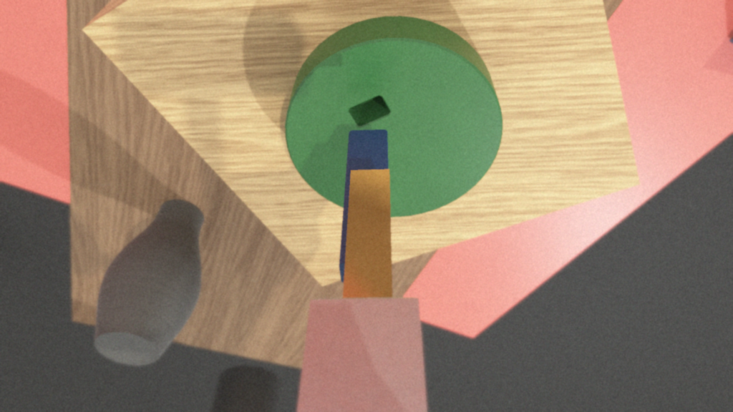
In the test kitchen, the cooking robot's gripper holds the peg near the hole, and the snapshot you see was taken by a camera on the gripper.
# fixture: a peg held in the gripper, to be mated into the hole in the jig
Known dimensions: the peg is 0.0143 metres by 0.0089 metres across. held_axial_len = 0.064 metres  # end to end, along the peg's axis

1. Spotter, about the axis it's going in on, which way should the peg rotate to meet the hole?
Counterclockwise

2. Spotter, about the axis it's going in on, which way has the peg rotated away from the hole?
Clockwise

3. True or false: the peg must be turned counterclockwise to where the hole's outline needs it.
True
